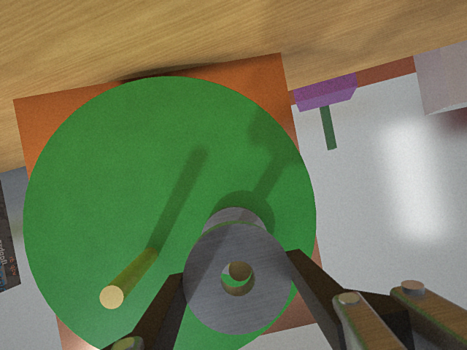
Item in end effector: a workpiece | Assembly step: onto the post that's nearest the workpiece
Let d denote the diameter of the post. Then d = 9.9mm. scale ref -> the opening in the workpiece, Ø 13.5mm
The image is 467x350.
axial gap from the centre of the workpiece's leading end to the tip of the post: 2.2 mm
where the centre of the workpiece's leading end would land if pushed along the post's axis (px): (235, 268)
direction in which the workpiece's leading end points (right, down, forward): [-0.08, 0.04, 1.00]
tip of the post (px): (240, 269)
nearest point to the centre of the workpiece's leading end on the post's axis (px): (240, 271)
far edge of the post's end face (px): (242, 281)
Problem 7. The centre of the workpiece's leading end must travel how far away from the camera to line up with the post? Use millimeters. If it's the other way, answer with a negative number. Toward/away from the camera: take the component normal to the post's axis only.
0.8
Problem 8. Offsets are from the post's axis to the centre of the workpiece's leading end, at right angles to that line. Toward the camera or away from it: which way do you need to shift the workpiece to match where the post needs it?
Away
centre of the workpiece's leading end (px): (235, 270)
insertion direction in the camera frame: [-0.04, 0.01, 1.00]
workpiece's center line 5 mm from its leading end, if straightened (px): (236, 275)
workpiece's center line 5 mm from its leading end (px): (237, 274)
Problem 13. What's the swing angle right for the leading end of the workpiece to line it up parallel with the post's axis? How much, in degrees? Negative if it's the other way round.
2
